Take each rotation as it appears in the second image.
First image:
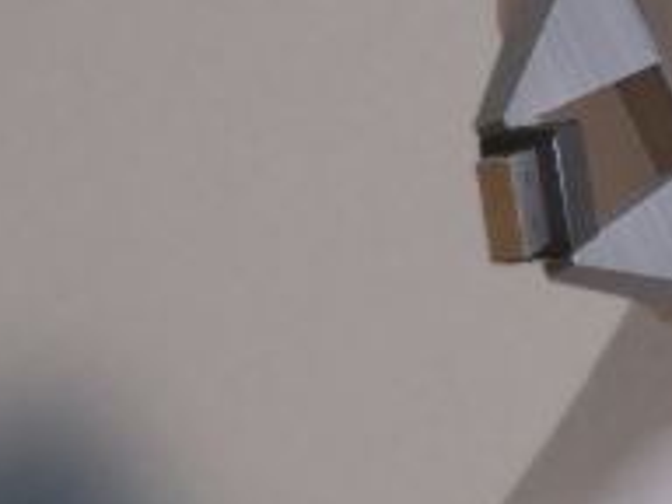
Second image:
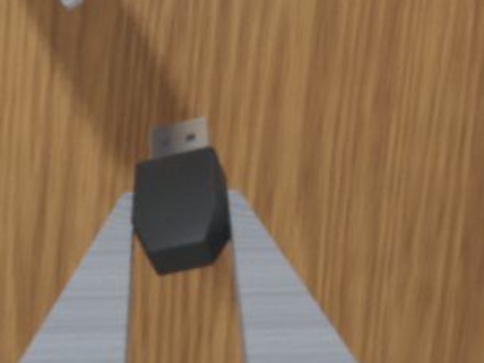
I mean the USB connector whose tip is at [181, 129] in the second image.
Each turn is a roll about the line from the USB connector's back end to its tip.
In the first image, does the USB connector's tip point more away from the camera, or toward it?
Toward

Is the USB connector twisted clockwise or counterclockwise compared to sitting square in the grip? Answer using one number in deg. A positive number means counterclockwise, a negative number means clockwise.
+17
